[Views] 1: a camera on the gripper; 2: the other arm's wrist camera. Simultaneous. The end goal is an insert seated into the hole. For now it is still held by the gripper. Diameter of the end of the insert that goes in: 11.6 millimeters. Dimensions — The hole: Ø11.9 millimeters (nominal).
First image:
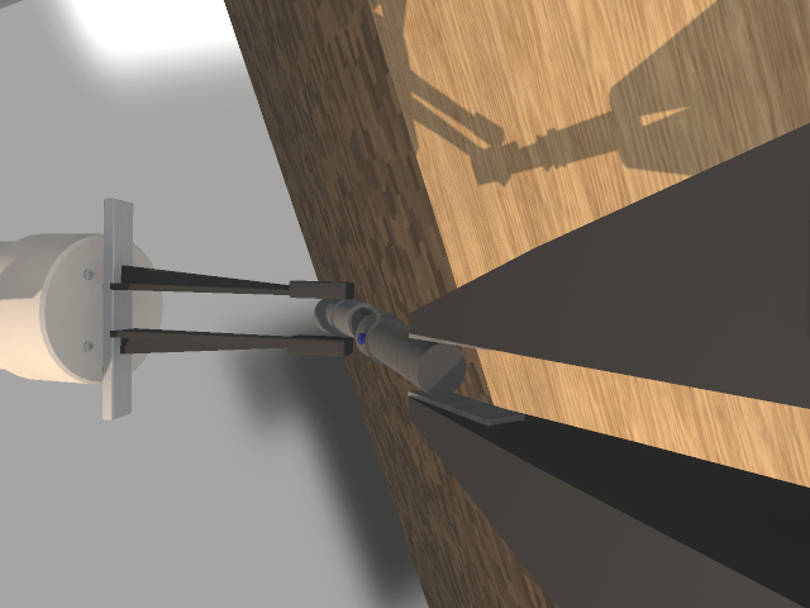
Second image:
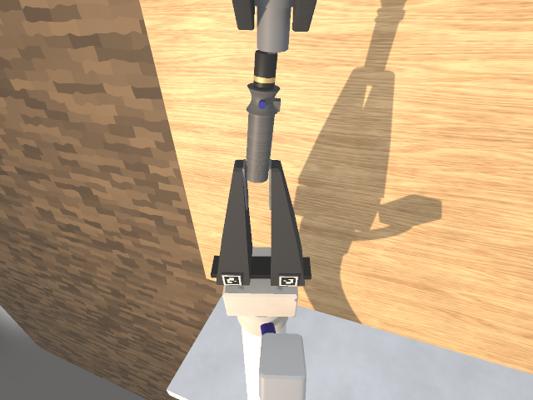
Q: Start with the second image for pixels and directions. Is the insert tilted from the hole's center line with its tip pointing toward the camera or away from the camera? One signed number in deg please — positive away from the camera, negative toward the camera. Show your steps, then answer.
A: Tip at [266, 51]
50 mm back along its center line: [259, 142]
If it were straight, that would be at [264, 139]
The difference has a component of 3.5 px toward the camera
At about 0.82 px/mm, that's 3.5 / 0.82 = 4.3 mm
Its tail end leans asin(4.3 / 50) = 5° that way, so its tip points away from the camera
Answer: 5
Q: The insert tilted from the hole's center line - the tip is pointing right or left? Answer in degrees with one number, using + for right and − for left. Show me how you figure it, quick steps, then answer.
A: Tip at [266, 51]
50 mm back along its center line: [259, 142]
If it were straight, that would be at [264, 139]
The difference has a component of 5.3 px left
At about 1.62 px/mm, that's 5.3 / 1.62 = 3.3 mm
Its tail end leans asin(3.3 / 50) = 4° that way, so its tip points right
Answer: 4
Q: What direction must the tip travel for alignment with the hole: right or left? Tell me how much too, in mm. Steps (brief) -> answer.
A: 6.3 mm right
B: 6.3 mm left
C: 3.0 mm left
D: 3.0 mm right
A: Tip at [266, 51], hole at [272, 48]
Gap along the axis ≈ 1.6 mm
Pushed straight in, it lands at [266, 48]
Its miss has a component of 6.0 px left
Scale that way ≈ 1.99 px/mm
Offset = 6.0 / 1.99 = 3.0 mm
Answer: D
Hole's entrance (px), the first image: [364, 321]
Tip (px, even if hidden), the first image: [365, 328]
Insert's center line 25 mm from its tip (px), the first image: [384, 338]
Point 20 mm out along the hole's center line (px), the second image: [271, 88]
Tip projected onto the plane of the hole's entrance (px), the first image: [363, 328]
